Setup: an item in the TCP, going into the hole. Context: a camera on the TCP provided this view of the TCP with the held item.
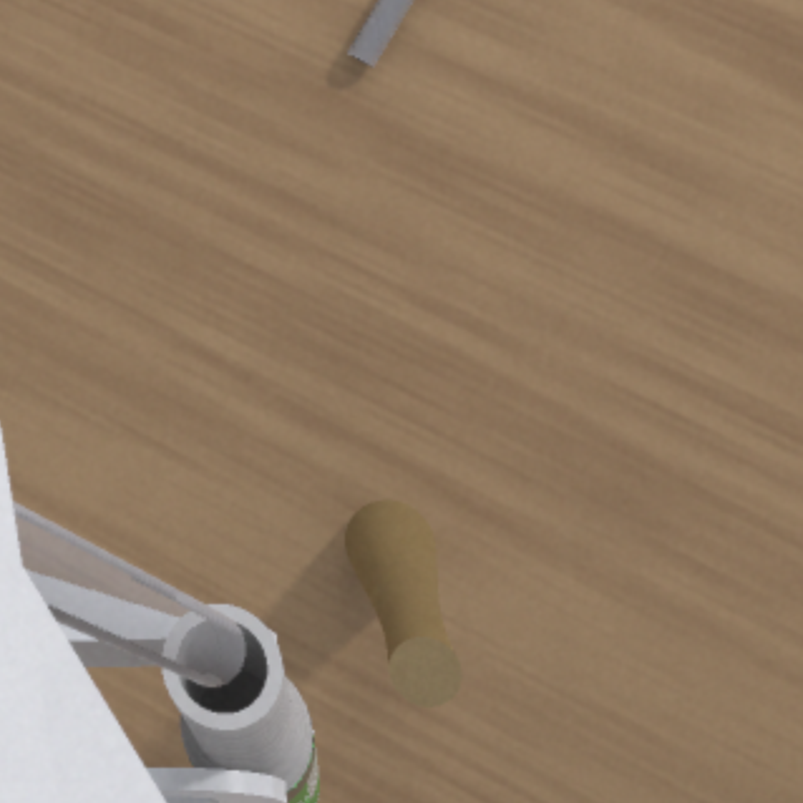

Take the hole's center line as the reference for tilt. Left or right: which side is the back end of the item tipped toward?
Left
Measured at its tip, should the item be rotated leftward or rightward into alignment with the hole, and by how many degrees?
Leftward, 17°
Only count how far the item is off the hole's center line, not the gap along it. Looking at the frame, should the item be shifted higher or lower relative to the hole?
Higher
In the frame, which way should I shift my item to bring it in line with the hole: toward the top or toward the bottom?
top
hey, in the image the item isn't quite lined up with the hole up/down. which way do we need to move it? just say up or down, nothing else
up
